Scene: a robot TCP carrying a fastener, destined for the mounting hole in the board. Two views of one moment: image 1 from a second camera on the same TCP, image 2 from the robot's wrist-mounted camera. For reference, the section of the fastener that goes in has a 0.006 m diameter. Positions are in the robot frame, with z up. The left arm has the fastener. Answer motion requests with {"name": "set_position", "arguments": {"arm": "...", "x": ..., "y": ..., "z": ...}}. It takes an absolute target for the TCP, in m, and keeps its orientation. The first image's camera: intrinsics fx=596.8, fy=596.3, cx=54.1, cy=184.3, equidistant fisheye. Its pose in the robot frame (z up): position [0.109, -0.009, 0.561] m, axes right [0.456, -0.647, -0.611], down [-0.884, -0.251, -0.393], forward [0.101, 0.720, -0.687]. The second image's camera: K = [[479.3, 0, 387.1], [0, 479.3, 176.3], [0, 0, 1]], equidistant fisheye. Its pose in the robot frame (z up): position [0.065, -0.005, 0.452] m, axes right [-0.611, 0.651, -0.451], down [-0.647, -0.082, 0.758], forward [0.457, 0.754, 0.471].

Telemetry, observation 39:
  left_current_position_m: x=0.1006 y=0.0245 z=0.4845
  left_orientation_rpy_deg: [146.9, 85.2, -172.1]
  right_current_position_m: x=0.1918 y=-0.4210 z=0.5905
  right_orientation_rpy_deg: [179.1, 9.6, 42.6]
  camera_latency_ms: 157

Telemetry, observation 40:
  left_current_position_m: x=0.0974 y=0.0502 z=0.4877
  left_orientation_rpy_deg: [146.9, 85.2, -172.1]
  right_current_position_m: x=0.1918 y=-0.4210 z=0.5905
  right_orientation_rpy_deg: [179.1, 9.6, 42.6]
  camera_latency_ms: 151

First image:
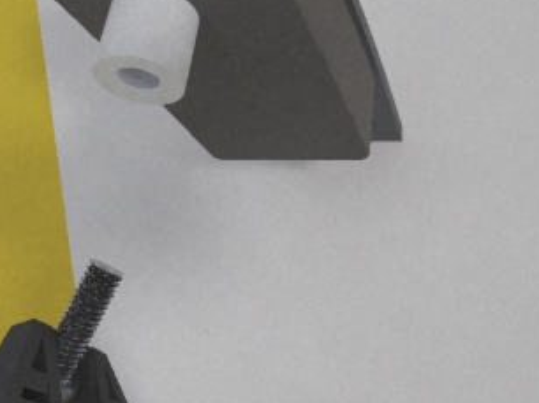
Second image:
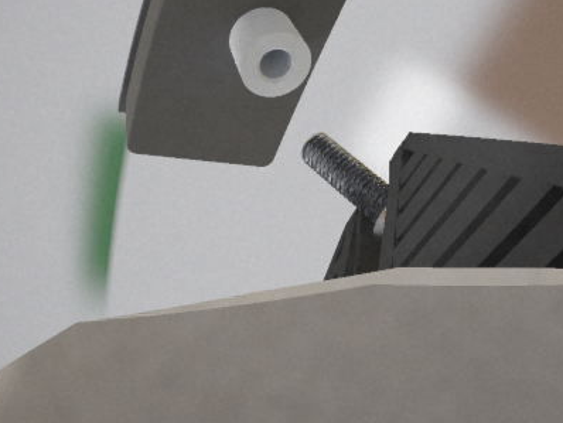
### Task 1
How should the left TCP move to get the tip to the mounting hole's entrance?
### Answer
{"name": "set_position", "arguments": {"arm": "left", "x": 0.1273, "y": 0.0607, "z": 0.4891}}
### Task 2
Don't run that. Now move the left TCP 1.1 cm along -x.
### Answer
{"name": "set_position", "arguments": {"arm": "left", "x": 0.0864, "y": 0.0502, "z": 0.4877}}
